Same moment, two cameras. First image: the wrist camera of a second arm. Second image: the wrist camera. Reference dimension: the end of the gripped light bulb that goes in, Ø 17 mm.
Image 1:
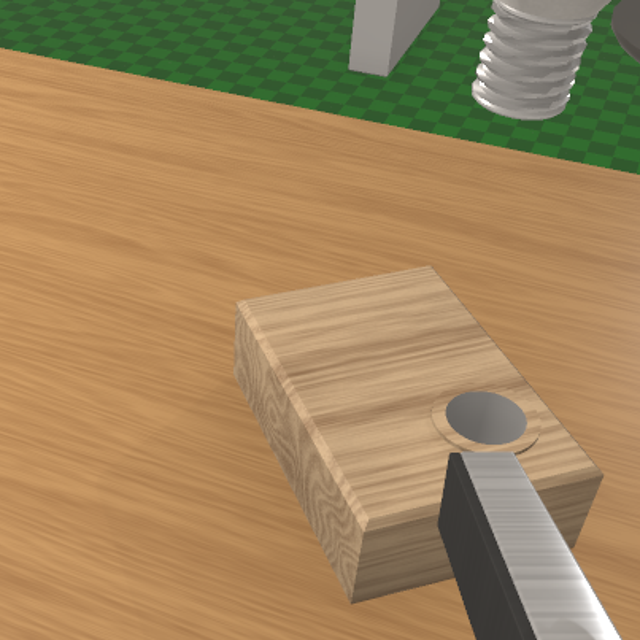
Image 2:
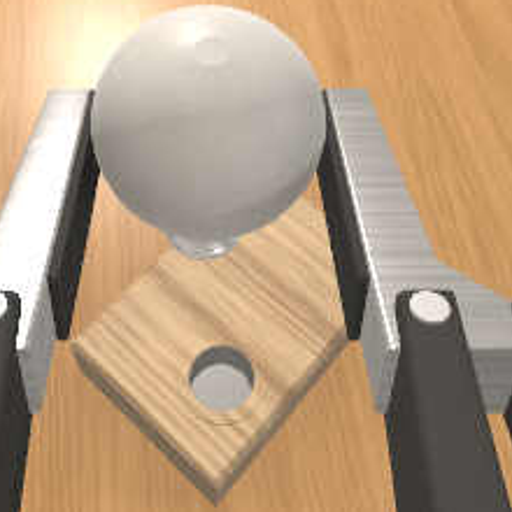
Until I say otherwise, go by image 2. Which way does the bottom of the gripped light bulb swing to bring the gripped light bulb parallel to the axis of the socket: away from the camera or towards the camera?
Towards

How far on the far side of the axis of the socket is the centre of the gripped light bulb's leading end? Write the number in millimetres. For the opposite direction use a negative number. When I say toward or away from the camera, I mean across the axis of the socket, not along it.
9

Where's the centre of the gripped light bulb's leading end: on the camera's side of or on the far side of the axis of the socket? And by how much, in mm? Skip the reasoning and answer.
Far side, 9 mm

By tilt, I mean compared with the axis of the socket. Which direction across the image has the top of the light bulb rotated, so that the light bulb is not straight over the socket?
Right

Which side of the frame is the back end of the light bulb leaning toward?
Right
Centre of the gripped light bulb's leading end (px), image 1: (517, 99)
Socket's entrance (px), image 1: (486, 417)
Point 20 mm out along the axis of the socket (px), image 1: (505, 348)
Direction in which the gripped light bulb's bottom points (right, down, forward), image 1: [-0.05, 0.70, 0.72]
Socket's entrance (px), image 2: (221, 377)
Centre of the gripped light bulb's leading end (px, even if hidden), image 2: (203, 223)
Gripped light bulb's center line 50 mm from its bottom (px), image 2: (210, 84)
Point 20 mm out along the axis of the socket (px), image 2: (222, 353)
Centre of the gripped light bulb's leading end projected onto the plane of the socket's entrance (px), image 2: (204, 347)
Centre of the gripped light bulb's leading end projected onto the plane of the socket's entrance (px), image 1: (442, 416)
